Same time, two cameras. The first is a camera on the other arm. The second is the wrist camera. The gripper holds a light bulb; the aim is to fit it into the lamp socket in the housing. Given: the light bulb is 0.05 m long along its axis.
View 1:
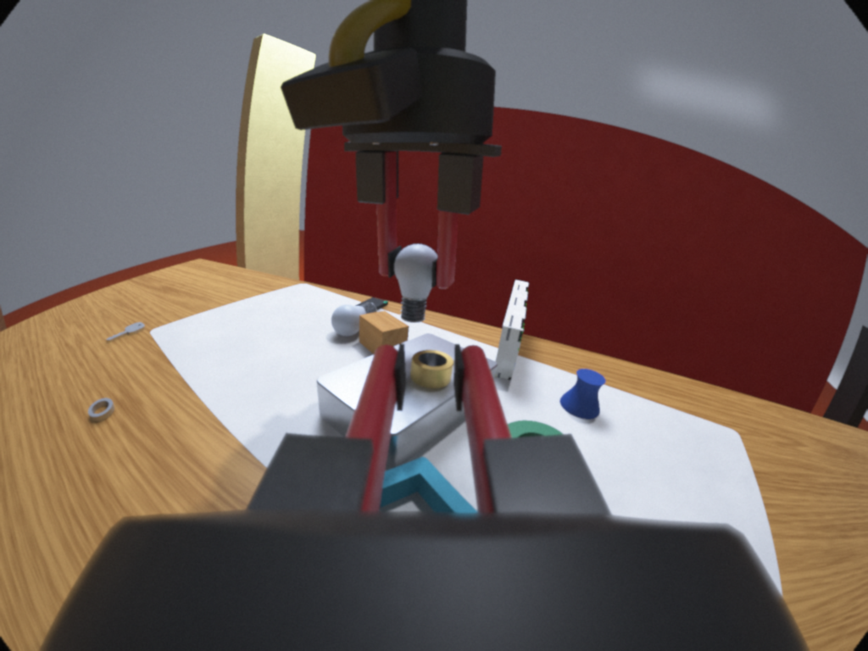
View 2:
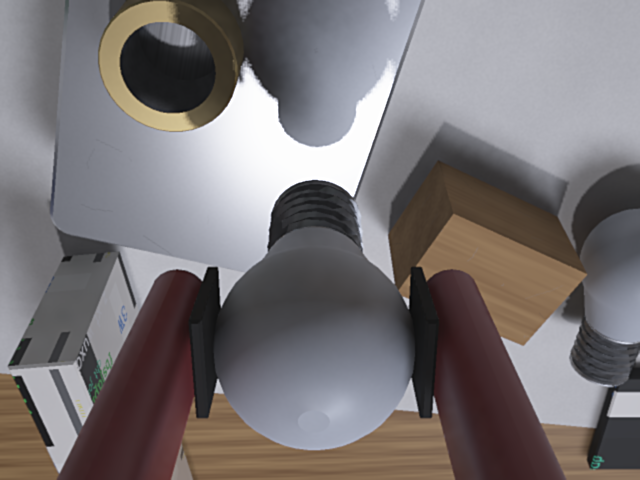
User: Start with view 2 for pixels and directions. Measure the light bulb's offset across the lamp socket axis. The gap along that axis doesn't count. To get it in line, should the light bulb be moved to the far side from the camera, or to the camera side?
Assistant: To the camera side, 17.3 mm.
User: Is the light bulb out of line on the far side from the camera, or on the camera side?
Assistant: On the far side from the camera, 17.3 mm.
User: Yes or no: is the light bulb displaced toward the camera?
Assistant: No
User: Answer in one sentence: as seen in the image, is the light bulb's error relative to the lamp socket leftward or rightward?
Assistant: Its error is rightward.
